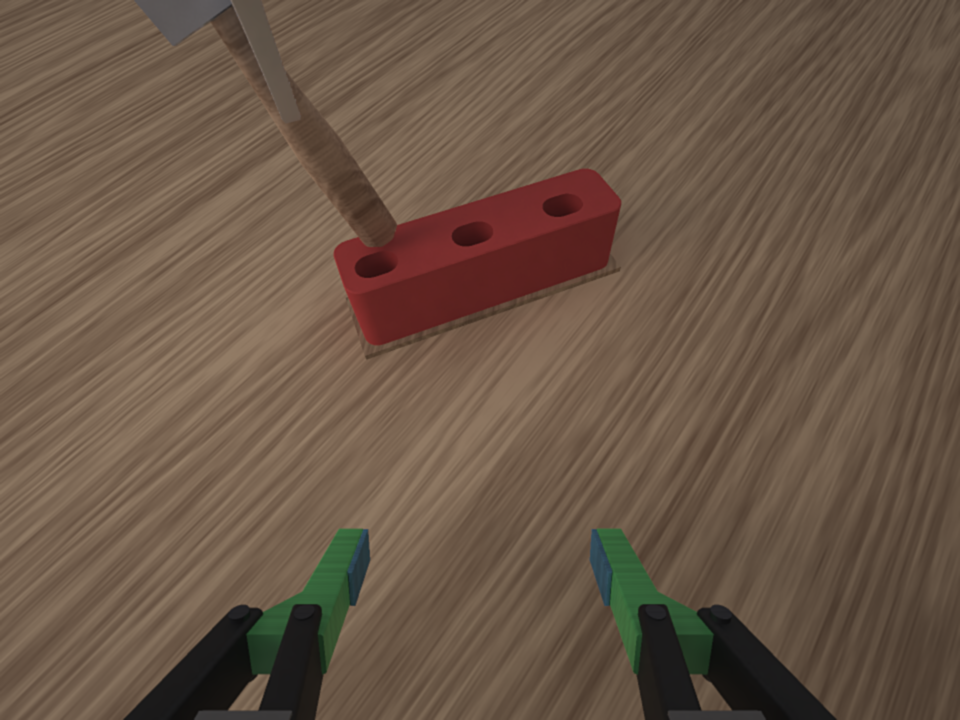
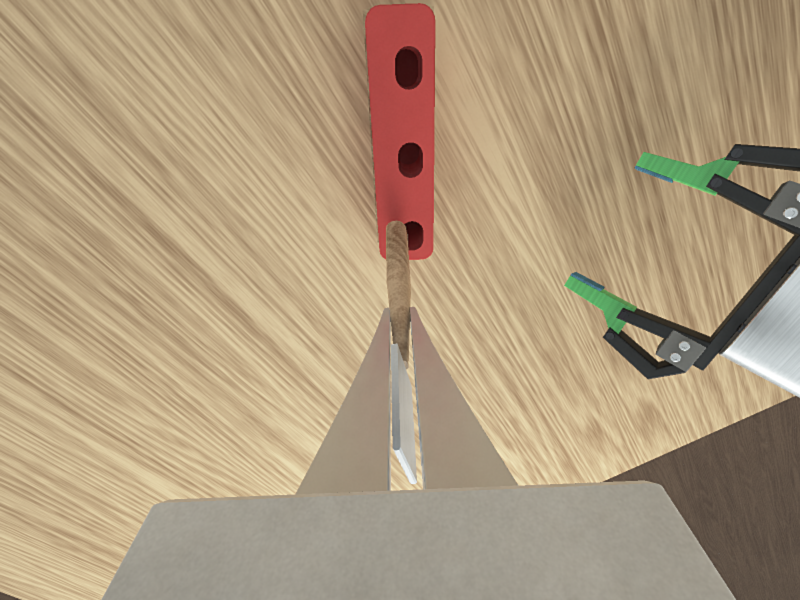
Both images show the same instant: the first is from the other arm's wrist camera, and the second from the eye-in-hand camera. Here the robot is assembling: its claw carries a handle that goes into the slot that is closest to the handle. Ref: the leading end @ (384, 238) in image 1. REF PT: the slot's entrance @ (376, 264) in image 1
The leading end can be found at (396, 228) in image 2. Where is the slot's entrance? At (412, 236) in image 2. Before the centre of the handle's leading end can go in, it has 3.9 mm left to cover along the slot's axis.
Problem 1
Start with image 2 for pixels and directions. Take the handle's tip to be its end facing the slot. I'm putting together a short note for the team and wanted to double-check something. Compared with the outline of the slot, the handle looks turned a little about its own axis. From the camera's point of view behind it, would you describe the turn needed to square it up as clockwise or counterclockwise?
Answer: Clockwise
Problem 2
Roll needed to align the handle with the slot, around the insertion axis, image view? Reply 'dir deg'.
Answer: cw 10
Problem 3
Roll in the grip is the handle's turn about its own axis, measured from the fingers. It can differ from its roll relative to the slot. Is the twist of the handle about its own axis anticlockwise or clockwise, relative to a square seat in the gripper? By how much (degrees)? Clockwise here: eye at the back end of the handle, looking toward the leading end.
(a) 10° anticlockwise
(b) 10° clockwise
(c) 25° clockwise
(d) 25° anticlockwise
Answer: a
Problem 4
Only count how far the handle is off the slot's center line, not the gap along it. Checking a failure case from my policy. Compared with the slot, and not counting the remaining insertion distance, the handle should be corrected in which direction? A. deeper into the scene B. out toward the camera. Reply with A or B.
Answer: A
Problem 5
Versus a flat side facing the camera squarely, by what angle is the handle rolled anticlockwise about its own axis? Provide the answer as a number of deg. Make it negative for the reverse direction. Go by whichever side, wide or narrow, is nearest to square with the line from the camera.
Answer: 10
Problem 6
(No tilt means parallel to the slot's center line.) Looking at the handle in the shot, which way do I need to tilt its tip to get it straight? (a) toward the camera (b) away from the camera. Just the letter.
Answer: b
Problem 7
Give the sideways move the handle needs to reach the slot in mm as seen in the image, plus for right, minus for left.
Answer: +8.3 mm
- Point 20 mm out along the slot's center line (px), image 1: (364, 226)
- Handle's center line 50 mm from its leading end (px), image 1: (314, 141)
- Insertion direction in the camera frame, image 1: [0.05, 0.55, 0.84]
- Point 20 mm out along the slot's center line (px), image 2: (413, 249)
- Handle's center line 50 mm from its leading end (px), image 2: (399, 291)
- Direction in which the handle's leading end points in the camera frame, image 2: [-0.03, -0.71, 0.71]
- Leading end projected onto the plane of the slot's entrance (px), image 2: (396, 225)
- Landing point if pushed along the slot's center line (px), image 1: (386, 245)
